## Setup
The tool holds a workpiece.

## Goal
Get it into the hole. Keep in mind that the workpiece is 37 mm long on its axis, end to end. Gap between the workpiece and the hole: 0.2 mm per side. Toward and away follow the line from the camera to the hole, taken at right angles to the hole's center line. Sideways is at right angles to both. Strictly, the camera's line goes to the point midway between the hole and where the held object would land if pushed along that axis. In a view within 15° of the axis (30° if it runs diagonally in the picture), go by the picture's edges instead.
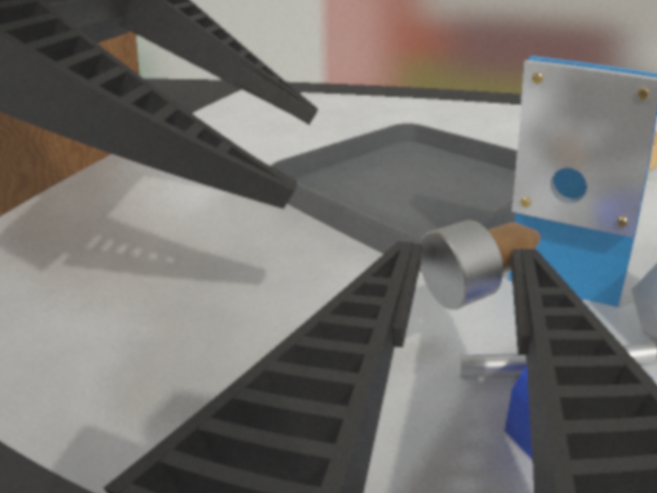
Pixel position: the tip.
[535, 236]
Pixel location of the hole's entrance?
[568, 185]
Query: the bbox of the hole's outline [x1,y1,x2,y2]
[550, 167, 587, 203]
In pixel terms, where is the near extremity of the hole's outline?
[577, 170]
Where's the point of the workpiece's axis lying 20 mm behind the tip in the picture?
[488, 254]
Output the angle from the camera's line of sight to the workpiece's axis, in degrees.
50°
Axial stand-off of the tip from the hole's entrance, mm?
34.9 mm
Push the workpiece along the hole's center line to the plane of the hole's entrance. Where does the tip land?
[560, 196]
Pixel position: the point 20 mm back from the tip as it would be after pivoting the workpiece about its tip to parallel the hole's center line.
[516, 266]
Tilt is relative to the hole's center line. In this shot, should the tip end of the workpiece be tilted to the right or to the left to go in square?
It should be tilted to the left.
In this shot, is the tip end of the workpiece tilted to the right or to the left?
It's tilted to the right.
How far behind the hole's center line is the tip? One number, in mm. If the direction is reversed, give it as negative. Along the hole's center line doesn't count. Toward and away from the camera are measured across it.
5.6
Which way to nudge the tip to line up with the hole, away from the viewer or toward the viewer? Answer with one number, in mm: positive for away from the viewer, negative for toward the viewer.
-5.6
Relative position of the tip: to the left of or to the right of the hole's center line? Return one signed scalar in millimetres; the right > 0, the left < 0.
-0.4
